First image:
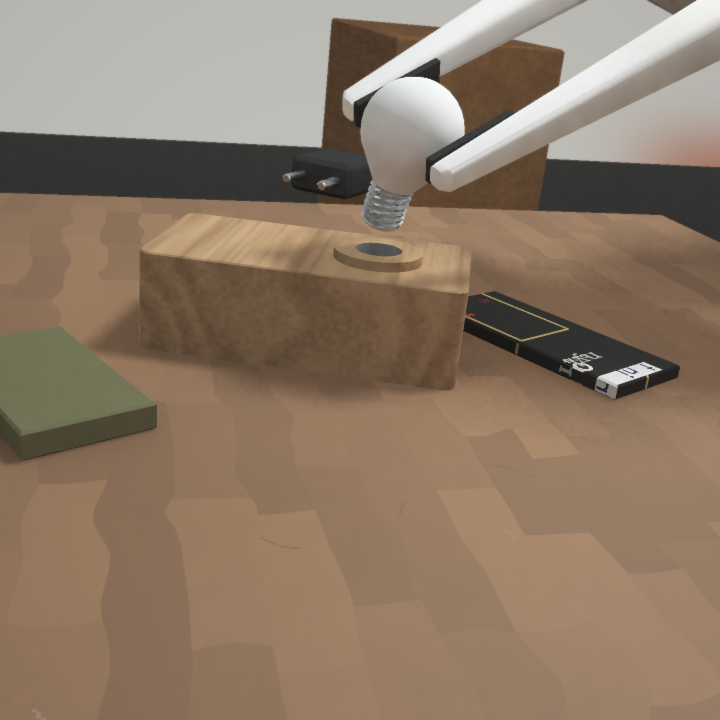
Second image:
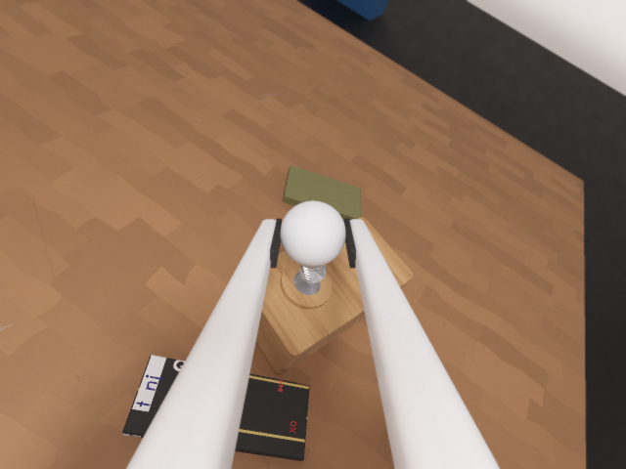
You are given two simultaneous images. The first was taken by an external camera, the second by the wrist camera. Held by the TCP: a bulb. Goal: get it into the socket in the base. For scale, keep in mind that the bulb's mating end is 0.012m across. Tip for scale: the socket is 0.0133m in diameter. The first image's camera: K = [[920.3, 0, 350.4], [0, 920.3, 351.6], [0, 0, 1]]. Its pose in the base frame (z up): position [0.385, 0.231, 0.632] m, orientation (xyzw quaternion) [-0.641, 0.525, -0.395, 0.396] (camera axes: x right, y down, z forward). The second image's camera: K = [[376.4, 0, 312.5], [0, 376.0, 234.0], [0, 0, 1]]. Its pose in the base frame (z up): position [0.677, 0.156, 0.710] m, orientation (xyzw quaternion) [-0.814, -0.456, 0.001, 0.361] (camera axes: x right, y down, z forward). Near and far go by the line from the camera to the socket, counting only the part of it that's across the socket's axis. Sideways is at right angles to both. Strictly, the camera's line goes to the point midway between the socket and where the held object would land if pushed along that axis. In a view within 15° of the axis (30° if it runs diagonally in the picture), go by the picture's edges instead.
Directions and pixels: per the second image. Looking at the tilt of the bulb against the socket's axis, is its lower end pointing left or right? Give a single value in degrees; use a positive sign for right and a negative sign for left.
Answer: +18

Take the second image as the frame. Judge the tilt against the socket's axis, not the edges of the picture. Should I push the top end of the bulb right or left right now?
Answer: Right

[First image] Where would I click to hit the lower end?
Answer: (380, 220)

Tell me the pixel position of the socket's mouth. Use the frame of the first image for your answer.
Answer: (378, 249)

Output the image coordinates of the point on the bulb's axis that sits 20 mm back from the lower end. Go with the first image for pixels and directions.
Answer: (403, 156)

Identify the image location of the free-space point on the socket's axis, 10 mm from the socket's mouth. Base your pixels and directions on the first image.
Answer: (382, 214)

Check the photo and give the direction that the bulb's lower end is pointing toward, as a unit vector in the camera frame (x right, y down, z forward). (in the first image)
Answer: [-0.28, 0.75, 0.59]

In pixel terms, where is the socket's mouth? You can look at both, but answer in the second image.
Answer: (307, 282)

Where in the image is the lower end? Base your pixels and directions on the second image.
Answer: (313, 273)

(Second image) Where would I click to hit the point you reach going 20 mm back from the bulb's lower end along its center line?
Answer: (313, 245)

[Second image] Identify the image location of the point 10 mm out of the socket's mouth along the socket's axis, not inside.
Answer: (314, 271)

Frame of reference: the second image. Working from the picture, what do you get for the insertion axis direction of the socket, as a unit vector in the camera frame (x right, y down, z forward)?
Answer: [-0.33, 0.59, 0.74]

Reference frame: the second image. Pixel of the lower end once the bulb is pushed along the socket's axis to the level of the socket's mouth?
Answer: (307, 281)

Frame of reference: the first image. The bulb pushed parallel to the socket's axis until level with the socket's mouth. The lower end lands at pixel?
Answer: (377, 249)

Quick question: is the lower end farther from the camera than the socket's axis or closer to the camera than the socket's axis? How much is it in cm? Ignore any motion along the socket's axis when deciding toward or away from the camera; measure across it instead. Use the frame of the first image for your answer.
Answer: 0.03 cm closer
